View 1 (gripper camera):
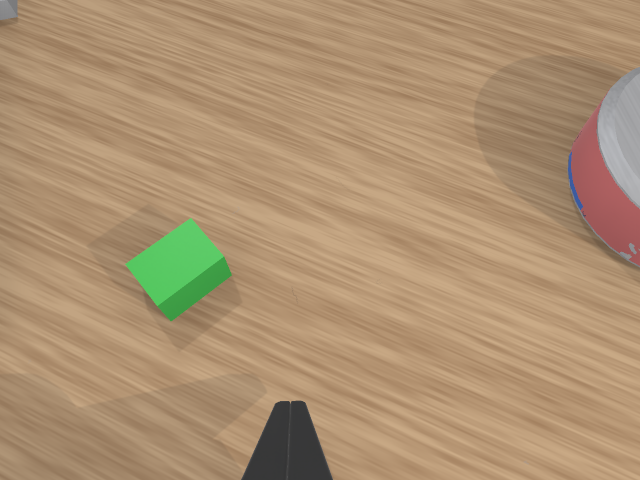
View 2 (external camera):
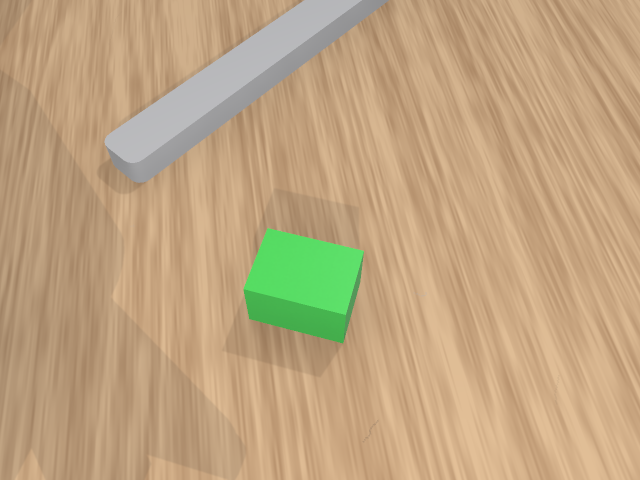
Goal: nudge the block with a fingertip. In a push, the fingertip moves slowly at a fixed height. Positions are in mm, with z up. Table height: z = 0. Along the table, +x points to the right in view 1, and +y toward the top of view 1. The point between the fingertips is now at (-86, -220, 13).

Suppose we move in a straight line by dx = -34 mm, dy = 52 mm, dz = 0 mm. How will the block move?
It slides, and turns counterclockwise by about 25° (seen from above).

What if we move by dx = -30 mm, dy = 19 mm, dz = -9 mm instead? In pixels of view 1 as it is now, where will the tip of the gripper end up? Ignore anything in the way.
(208, 353)

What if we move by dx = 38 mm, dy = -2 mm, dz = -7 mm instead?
(406, 414)
